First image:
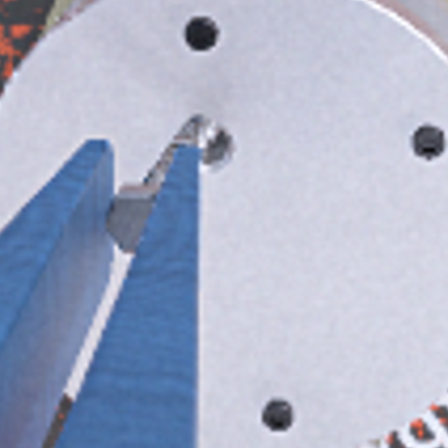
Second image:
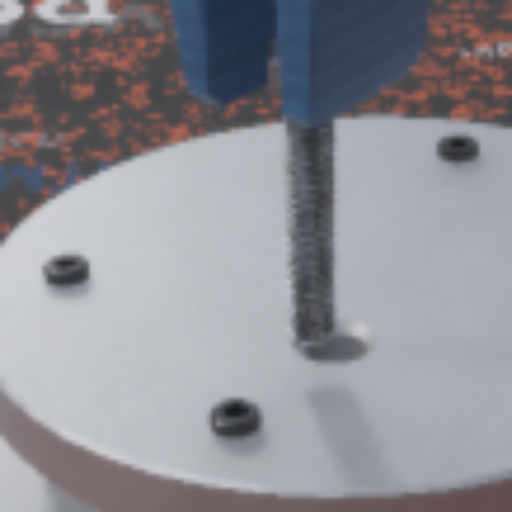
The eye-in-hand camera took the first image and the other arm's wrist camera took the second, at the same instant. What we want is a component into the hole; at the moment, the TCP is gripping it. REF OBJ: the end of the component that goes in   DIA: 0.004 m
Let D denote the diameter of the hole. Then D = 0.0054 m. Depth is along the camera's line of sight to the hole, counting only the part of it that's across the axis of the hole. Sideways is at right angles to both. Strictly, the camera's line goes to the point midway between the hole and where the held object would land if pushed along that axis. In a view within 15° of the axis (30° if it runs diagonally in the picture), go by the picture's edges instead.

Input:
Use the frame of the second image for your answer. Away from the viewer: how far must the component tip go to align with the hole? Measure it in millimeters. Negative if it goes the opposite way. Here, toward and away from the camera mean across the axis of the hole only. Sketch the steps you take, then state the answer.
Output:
The second image: tip at [310, 332], hole at [334, 341]
The first image: tip at [201, 128], hole at [204, 146]
Let g be the gap along the axis, d the offset away from the second image's camera, and s the offset to the right in the second image
s ≈ -1.9 mm
In the second image it looks 0.8 mm out along the axis: 0.87 g + 0.5 d = 0.8
In the first image it looks -1.1 mm across the axis (right is positive): 0.82 d - 0.57 s = -1.1
Solving: g = 2.4 mm, d = -2.7 mm
Final answer: 2.7
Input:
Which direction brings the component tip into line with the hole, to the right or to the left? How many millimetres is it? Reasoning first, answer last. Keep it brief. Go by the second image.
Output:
Tip at [310, 332], hole at [334, 341]
Gap along the axis ≈ 2.5 mm
Pushed straight in, it lands at [311, 359]
Its miss has a component of 23.7 px to the left
Scale that way ≈ 12.35 px/mm
Offset = 23.7 / 12.35 = 1.9 mm
Final answer: 1.9 mm right
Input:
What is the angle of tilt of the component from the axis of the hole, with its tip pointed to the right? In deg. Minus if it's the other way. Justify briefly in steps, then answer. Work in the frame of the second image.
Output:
Tip at [310, 332]
10 mm back along its center line: [309, 224]
If it were straight, that would be at [305, 219]
The difference has a component of 3.8 px to the right
At about 12.83 px/mm, that's 3.8 / 12.83 = 0.3 mm
Its back end leans asin(0.3 / 10) = 2° that way, so its tip points to the left
Final answer: -2
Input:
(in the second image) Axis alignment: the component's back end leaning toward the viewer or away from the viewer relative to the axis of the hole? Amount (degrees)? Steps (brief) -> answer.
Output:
If it were straight, the component would be seen about 60° from end-on
It's seen about 56° from end-on
Its back end leans 60 - 56 = 4° toward the viewer, so its tip points away from the viewer
Final answer: 4 deg toward
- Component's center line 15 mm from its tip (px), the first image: [165, 181]
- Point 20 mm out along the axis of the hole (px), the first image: [171, 229]
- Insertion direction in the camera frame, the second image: [0.02, 0.91, 0.41]
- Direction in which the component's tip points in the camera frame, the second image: [-0.01, 0.88, 0.48]
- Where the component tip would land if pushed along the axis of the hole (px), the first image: [205, 120]
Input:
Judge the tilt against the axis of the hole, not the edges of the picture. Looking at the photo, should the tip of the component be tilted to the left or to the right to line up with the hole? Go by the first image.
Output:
To the left.
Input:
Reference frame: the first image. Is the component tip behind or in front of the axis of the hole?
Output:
In front
